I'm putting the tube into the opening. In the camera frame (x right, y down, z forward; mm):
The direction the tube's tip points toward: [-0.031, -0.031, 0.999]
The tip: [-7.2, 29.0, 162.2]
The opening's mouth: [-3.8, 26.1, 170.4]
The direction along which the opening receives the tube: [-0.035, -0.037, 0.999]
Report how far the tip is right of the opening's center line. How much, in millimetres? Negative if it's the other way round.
-4
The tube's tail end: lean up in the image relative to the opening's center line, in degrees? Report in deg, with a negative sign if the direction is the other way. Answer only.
0
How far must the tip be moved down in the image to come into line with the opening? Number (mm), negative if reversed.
-3
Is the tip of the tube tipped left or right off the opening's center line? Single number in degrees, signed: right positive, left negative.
0
